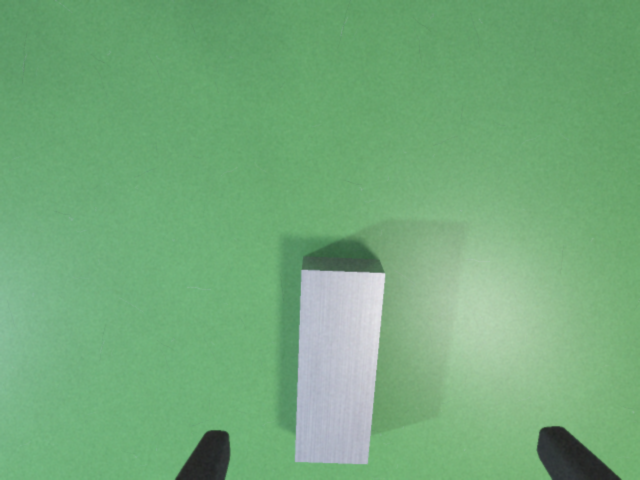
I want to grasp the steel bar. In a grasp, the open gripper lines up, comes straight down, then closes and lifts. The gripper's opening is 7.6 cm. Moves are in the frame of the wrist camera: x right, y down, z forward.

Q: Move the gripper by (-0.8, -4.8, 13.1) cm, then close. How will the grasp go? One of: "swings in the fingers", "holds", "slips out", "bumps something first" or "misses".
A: misses

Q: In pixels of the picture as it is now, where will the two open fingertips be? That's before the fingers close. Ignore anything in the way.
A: (264, 243) and (405, 242)
